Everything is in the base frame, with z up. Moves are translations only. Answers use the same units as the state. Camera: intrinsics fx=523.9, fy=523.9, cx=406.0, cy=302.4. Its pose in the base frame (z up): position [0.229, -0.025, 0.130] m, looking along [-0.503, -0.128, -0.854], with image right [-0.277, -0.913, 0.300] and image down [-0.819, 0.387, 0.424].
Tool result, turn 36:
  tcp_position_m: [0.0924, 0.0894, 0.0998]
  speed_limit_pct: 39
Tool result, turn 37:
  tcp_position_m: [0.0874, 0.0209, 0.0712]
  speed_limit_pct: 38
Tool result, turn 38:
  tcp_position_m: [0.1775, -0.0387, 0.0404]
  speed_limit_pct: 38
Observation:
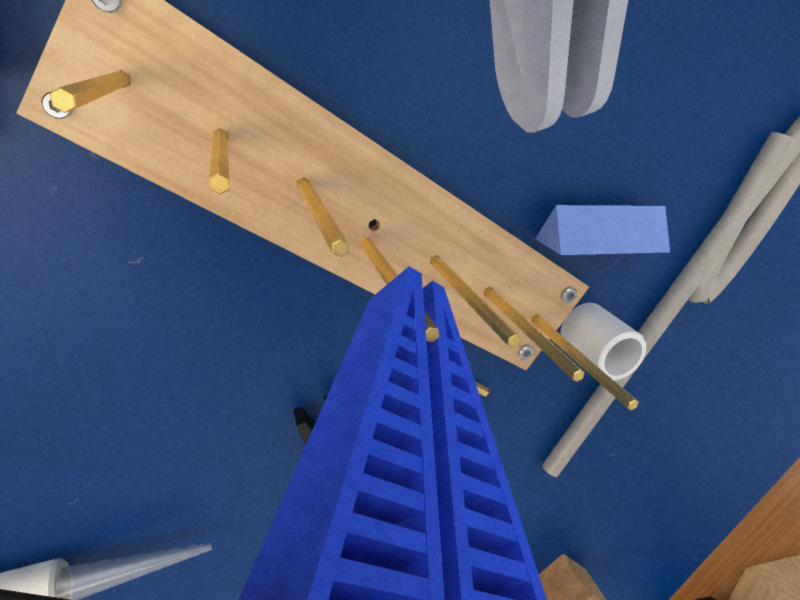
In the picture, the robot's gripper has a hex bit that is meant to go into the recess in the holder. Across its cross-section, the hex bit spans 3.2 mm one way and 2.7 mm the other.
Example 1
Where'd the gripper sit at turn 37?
[0.0874, 0.0209, 0.0712]
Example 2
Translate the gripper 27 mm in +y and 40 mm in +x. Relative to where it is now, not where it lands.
[0.0400, 0.0270, 0.0000]
